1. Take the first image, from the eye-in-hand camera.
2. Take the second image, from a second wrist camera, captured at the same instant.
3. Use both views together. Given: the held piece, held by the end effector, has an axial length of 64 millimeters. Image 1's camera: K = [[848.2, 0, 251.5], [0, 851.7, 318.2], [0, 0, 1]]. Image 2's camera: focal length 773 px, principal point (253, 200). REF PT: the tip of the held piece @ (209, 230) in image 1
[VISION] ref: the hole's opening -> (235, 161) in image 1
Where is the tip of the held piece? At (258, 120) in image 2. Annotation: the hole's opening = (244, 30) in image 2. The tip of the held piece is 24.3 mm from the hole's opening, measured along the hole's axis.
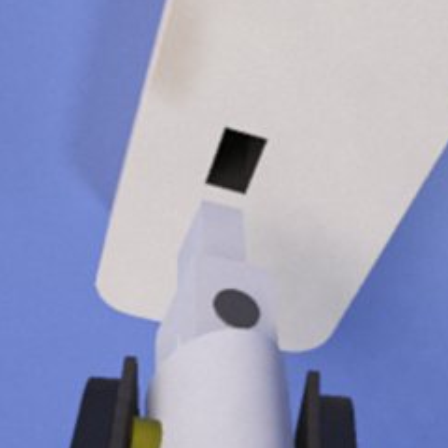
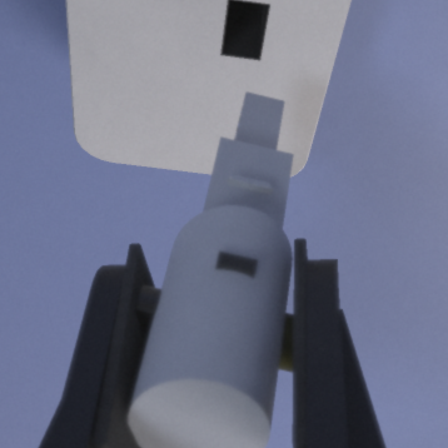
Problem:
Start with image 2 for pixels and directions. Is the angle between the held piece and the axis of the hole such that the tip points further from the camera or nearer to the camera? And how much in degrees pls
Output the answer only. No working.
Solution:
0 degrees
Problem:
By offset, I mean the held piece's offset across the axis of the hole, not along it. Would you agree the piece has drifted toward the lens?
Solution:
No
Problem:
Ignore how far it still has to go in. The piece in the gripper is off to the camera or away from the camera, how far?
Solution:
Away from the camera, 2.8 mm.
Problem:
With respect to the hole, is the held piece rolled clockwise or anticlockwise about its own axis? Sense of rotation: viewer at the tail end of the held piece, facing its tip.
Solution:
clockwise
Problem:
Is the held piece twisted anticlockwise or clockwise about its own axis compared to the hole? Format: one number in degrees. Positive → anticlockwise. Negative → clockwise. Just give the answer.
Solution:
-3
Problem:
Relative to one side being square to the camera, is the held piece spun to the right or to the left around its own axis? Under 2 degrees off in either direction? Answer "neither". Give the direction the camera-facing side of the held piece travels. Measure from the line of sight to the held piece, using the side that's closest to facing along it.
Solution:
right
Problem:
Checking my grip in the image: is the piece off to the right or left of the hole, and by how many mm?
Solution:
Right, 4.1 mm
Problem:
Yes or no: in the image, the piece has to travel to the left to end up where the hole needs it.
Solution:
Yes
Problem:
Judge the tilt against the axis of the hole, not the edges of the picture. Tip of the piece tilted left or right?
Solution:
Right
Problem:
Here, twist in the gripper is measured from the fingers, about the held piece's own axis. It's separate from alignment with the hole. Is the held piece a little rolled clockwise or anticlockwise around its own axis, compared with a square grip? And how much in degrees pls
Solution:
clockwise, 17 degrees
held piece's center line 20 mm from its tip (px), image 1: (212, 315)
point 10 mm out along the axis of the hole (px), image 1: (232, 194)
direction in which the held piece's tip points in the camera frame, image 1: [-0.05, -0.76, 0.64]
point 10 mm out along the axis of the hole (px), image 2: (242, 60)
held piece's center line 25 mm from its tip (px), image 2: (239, 217)
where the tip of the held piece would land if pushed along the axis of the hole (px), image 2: (263, 42)
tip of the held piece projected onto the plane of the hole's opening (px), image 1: (218, 146)
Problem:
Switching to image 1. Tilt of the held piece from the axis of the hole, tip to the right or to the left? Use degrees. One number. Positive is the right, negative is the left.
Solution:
-5
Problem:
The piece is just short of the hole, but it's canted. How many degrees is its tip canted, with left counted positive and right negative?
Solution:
+5°
